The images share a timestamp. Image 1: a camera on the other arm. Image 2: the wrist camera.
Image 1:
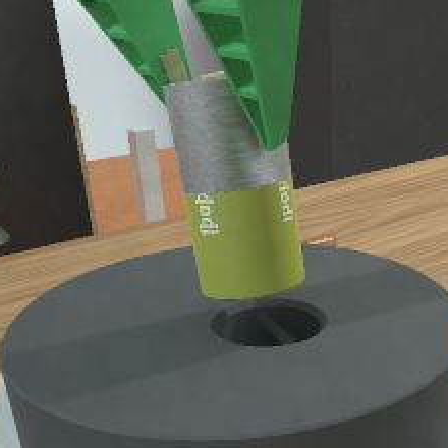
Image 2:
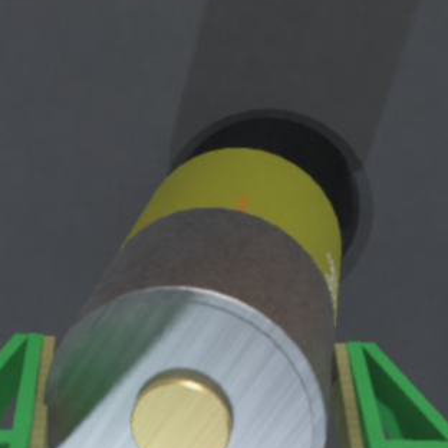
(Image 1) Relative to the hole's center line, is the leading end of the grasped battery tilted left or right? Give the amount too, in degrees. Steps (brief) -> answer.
Leading end at [253, 284]
50 mm back along its center line: [227, 118]
If it were straight, that would be at [243, 119]
The difference has a component of 16.2 px left
At about 3.5 px/mm, that's 16.2 / 3.5 = 4.6 mm
Its back end leans asin(4.6 / 50) = 5° that way, so its leading end points right
Answer: 5° right
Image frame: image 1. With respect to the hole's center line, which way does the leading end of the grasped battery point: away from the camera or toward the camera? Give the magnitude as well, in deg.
7° toward
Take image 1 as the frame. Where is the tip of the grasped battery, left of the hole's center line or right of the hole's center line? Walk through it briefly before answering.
Leading end at [253, 284], hole at [269, 321]
Gap along the axis ≈ 11.6 mm
Pushed straight in, it lands at [255, 318]
Its miss has a component of 13.3 px left
Scale that way ≈ 3.1 px/mm
Offset = 13.3 / 3.1 = 4.3 mm
Answer: left
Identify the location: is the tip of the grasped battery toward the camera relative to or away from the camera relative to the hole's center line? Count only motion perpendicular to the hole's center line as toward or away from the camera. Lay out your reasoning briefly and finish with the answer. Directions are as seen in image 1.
Image 1: leading end at [253, 284], hole at [269, 321]
Image 2: leading end at [240, 243], hole at [265, 213]
Let g be the gap along the axis, d the offset away from image 1's camera, and s the offset to the right in image 1
s ≈ -4.3 mm
In image 1 it looks 11.8 mm out along the axis: 0.91 g + 0.41 d = 11.8
In image 2 it looks 4.2 mm out along the axis: 0.32 g - 0.74 d - 0.6 s = 4.2
Solving: g = 11.7 mm, d = 2.9 mm
Answer: away
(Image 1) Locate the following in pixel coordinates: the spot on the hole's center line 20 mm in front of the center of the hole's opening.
[266, 261]
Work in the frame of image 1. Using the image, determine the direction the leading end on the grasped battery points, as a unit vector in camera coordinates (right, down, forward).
[0.12, 0.91, 0.40]
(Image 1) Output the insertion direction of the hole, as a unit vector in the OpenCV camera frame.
[0.02, 0.87, 0.50]
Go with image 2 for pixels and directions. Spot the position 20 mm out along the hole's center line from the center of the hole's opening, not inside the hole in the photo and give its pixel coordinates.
[273, 253]
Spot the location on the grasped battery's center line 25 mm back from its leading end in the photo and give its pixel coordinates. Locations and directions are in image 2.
[221, 301]
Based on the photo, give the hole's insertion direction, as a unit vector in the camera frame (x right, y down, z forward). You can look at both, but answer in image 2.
[0.04, -0.27, 0.96]
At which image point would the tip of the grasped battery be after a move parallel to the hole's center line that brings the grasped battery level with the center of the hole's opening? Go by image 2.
[237, 221]
